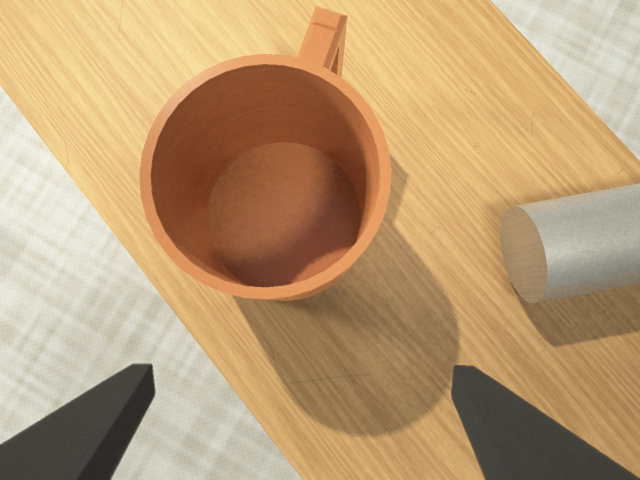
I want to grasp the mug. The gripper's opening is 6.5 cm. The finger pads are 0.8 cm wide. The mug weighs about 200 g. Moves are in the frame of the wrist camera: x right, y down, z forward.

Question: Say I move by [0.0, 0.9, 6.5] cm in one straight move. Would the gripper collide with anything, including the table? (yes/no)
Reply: no

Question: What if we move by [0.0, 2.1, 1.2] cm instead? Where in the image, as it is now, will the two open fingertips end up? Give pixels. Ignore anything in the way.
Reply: [170, 449] and [438, 451]

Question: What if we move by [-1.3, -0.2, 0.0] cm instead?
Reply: [96, 369] and [394, 371]

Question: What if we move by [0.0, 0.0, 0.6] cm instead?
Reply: [162, 371] and [445, 372]

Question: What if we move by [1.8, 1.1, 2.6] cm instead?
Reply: [252, 390] and [492, 391]

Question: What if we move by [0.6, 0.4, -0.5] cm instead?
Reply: [173, 403] and [488, 405]

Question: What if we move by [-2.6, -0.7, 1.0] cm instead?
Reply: [58, 336] and [330, 338]

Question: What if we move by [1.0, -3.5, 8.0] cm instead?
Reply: [250, 228] and [420, 229]
